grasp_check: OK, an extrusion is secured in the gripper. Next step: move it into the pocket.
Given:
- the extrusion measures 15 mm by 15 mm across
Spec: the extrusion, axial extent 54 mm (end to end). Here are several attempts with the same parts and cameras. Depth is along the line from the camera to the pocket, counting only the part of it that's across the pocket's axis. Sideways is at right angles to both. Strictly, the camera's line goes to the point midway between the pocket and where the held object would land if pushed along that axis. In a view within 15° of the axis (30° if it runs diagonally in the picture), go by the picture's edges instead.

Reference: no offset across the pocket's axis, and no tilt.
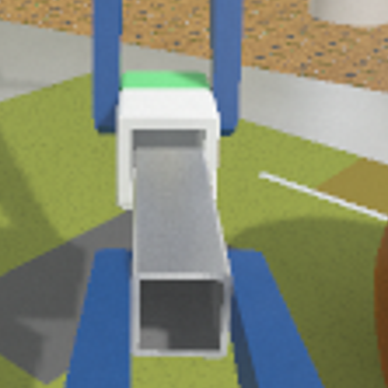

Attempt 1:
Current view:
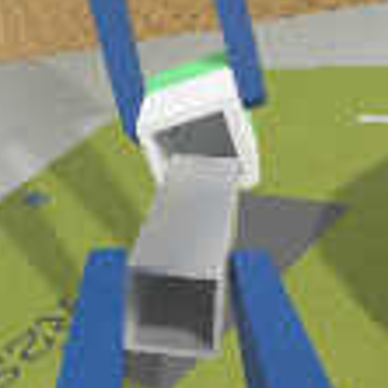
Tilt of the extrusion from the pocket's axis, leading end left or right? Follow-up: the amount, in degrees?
right, 4.1°

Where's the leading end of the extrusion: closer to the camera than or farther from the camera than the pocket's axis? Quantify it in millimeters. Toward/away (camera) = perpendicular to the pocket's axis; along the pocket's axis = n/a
farther, 3.5 mm

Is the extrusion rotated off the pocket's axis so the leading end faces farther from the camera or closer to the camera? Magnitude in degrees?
farther, 3.8°

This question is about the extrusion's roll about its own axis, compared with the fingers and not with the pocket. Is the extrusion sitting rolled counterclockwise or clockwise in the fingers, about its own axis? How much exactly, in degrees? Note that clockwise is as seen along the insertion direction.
clockwise, 0.4°
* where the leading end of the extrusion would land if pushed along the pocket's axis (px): (204, 169)
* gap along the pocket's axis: 11.1 mm

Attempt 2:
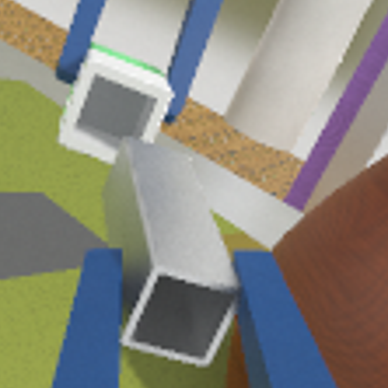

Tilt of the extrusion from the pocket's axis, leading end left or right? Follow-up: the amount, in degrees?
left, 3.2°

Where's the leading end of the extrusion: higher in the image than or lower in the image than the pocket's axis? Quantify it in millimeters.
lower, 6.7 mm

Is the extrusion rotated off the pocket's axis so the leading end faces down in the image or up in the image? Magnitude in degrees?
up, 8.0°

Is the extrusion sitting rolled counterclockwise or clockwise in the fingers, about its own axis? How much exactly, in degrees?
clockwise, 20.8°
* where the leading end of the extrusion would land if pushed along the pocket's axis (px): (138, 144)

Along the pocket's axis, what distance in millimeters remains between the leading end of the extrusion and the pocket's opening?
Hard to tell when looking along the axis: about 18 to 38 mm. A side view would settle it.

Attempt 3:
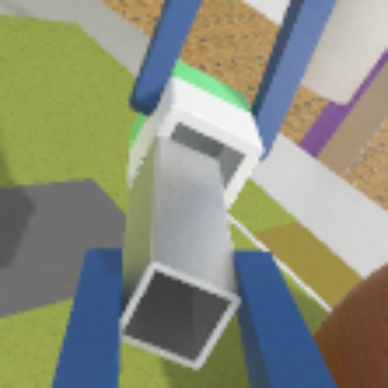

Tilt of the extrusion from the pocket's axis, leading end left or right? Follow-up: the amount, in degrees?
right, 1.0°

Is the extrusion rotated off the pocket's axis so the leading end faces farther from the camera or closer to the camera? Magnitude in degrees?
farther, 0.6°

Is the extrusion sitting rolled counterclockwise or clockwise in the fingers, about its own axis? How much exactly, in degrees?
clockwise, 23.6°
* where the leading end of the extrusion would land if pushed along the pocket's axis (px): (173, 170)
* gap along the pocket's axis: 4.1 mm

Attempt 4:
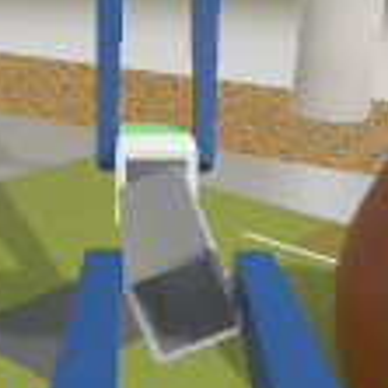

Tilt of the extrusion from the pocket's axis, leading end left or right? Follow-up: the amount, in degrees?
left, 2.1°

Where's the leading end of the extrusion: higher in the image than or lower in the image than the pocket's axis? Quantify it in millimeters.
higher, 8.4 mm

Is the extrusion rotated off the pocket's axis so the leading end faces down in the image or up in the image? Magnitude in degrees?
up, 0.4°

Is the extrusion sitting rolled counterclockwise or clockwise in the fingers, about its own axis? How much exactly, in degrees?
counterclockwise, 23.2°
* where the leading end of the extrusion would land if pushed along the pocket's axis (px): (156, 158)

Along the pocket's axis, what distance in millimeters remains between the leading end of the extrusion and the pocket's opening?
Hard to tell when looking along the axis: about 35 to 58 mm. A side view would settle it.

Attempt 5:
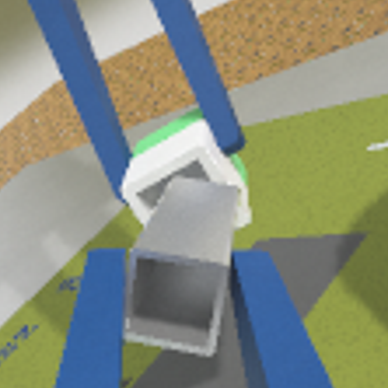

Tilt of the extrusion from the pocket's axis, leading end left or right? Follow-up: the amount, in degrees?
right, 3.8°

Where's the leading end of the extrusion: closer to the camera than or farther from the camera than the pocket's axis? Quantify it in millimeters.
closer, 2.7 mm

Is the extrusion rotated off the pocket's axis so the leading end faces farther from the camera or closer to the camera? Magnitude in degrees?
farther, 6.6°

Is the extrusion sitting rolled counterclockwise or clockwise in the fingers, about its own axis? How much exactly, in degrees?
clockwise, 7.2°
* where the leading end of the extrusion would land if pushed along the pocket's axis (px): (202, 196)
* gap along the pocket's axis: 11.8 mm

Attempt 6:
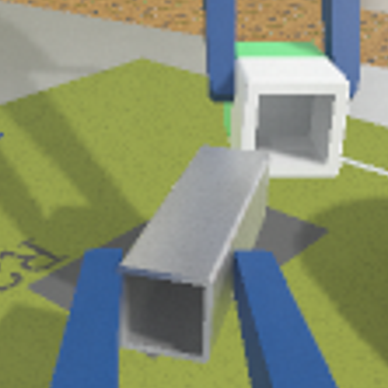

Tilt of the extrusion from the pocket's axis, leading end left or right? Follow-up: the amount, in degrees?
right, 15.9°

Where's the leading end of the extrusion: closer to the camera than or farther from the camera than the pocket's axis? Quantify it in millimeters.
farther, 0.2 mm

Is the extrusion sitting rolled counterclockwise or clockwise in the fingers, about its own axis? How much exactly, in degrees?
counterclockwise, 0.1°
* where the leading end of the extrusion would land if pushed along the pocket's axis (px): (226, 159)
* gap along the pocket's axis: 13.7 mm

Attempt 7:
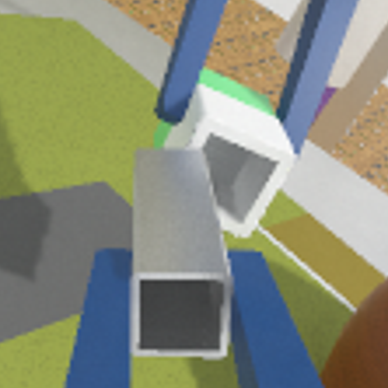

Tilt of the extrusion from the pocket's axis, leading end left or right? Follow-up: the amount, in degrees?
right, 0.3°

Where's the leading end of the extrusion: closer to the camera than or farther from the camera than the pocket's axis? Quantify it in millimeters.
closer, 3.2 mm

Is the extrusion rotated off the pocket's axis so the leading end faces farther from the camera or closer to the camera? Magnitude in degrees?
farther, 3.0°

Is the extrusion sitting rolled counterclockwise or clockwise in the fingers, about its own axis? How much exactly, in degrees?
0.0°
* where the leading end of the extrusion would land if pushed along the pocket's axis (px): (168, 177)
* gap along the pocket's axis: 1.8 mm
